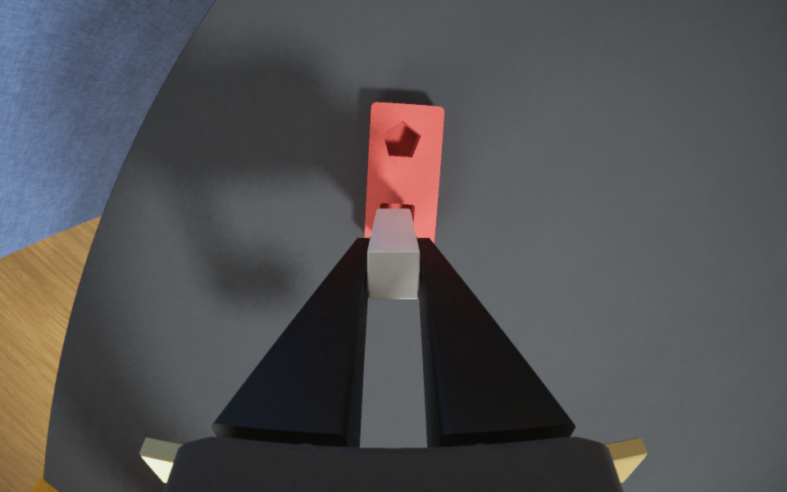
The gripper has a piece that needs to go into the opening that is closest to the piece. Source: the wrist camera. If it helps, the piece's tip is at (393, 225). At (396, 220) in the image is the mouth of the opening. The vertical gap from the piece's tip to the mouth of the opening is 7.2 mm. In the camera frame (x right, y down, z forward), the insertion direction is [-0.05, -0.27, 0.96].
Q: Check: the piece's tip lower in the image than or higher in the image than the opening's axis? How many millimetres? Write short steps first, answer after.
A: Leading end at (393, 225), opening at (396, 220)
Gap along the axis ≈ 7.2 mm
Pushed straight in, it lands at (392, 222)
Its miss has a component of 1.3 px toward the bottom of the picture
Scale that way ≈ 1.8 px/mm
Offset = 1.3 / 1.8 = 0.7 mm
=> Lower, 0.7 mm
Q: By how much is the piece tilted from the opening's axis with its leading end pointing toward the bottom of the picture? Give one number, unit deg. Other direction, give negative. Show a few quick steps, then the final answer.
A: Leading end at (393, 225)
50 mm back along its center line: (393, 251)
If it were straight, that would be at (399, 252)
The difference has a component of 1.1 px toward the top of the picture
At about 2.34 px/mm, that's 1.1 / 2.34 = 0.5 mm
Its back end leans asin(0.5 / 50) = 1° that way, so its leading end points toward the bottom of the picture
=> 1
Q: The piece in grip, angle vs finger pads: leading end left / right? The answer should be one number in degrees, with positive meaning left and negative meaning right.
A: 0
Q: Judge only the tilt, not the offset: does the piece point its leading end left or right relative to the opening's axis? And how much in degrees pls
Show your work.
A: Leading end at (393, 225)
50 mm back along its center line: (393, 251)
If it were straight, that would be at (399, 252)
The difference has a component of 5.6 px left
At about 2.44 px/mm, that's 5.6 / 2.44 = 2.3 mm
Its back end leans asin(2.3 / 50) = 3° that way, so its leading end points right
=> Right, 3°
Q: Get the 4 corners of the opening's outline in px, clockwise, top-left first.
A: (380, 202), (415, 204), (412, 238), (378, 236)
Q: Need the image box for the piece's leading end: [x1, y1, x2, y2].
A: [377, 209, 409, 240]
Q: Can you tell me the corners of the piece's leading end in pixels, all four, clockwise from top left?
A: (377, 209), (409, 209), (409, 240), (377, 240)
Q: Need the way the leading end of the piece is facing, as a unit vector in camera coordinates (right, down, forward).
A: [0.00, -0.26, 0.96]
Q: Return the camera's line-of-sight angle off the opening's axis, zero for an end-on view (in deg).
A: 13°
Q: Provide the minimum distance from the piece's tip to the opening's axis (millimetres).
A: 2.1 mm
